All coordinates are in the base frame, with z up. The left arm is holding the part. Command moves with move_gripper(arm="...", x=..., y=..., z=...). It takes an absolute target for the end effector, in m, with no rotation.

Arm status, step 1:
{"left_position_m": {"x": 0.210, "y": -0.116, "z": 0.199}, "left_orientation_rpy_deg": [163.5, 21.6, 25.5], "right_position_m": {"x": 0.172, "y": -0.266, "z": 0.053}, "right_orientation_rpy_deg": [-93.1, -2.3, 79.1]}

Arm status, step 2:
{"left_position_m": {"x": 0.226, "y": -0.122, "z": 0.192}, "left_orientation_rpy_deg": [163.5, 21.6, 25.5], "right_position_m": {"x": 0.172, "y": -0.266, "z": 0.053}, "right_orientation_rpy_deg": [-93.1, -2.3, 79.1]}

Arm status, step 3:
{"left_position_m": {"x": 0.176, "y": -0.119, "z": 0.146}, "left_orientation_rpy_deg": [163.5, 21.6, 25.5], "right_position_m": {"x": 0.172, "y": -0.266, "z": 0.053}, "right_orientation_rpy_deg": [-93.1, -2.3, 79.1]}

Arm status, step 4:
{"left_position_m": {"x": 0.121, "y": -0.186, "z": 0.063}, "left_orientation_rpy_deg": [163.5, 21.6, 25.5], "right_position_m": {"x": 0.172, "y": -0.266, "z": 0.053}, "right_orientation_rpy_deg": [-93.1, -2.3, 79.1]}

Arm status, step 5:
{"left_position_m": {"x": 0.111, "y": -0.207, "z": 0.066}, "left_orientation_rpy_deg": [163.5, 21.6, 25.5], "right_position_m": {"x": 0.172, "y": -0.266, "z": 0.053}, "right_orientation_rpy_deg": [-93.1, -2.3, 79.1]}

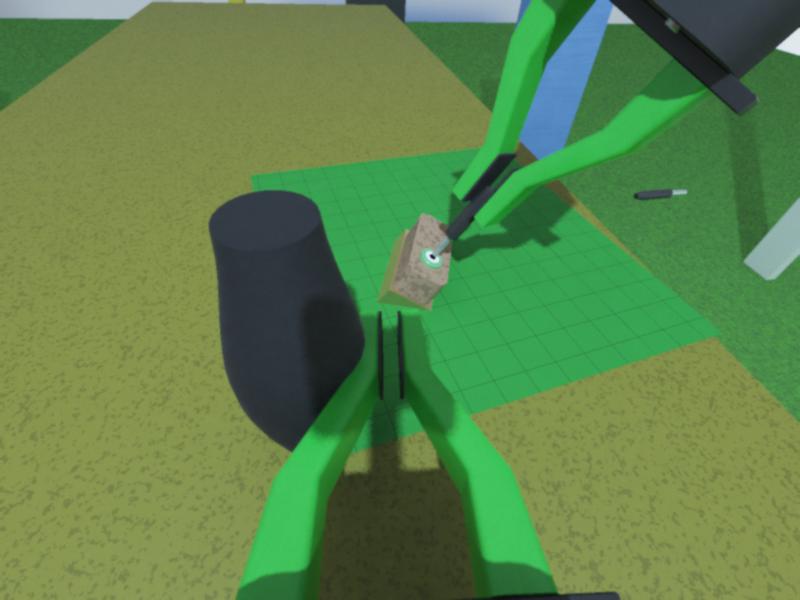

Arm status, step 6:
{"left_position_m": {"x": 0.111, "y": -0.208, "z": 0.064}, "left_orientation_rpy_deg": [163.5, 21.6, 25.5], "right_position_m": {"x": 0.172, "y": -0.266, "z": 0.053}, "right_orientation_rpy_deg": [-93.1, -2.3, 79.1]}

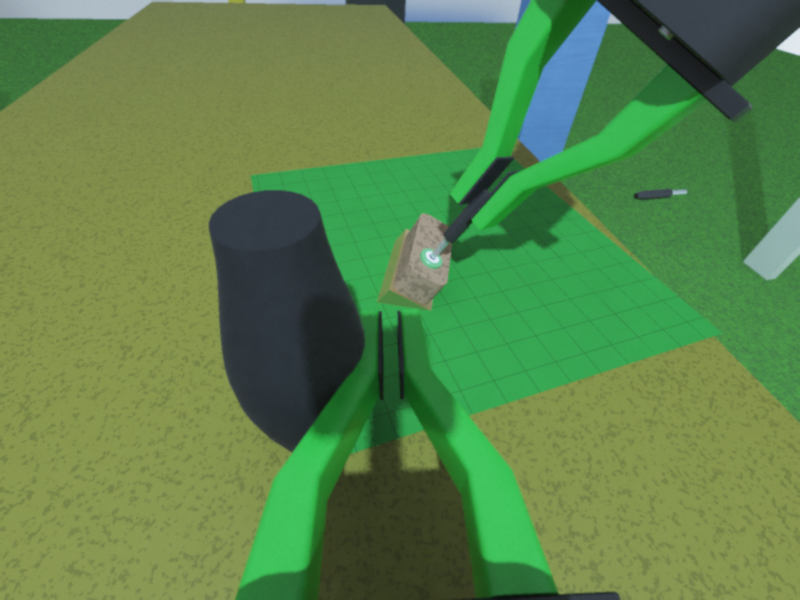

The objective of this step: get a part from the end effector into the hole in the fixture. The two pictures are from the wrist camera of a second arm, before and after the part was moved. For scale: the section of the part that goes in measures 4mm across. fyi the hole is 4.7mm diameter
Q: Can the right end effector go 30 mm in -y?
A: move_gripper(arm="right", x=0.172, y=-0.296, z=0.053)

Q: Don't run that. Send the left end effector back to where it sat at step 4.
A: move_gripper(arm="left", x=0.121, y=-0.186, z=0.063)
